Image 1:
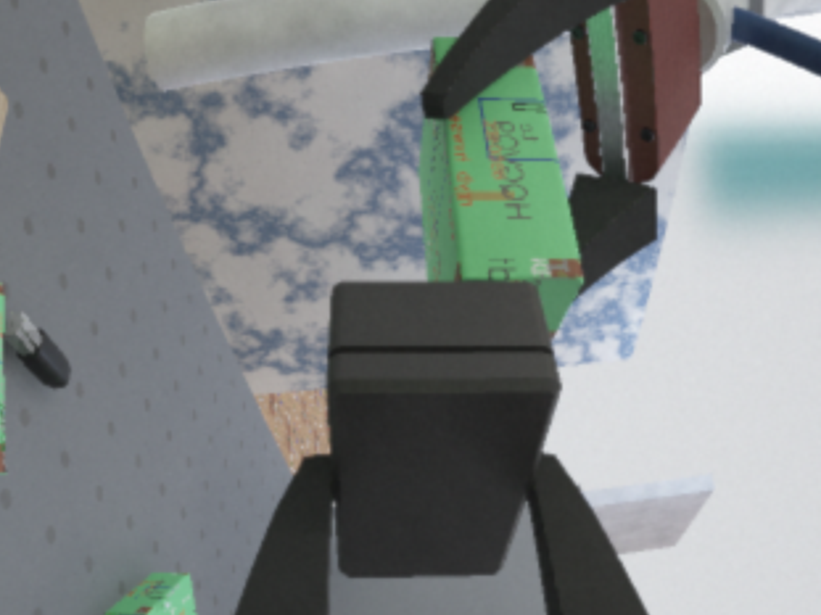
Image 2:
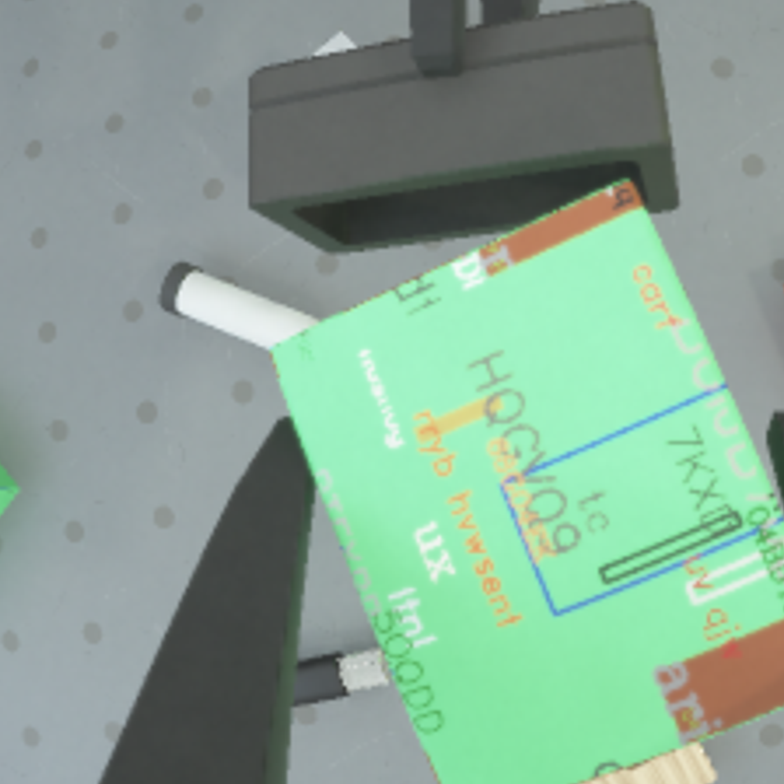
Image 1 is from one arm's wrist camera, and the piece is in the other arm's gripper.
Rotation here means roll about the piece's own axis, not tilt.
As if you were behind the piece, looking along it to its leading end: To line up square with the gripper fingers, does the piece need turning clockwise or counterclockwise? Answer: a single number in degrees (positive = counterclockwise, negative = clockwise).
-16

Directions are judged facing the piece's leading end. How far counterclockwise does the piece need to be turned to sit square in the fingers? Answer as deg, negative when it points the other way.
16

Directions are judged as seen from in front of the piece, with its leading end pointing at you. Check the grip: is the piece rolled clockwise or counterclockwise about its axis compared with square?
Clockwise

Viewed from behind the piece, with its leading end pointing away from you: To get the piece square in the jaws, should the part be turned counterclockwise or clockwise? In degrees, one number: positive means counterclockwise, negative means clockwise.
-16
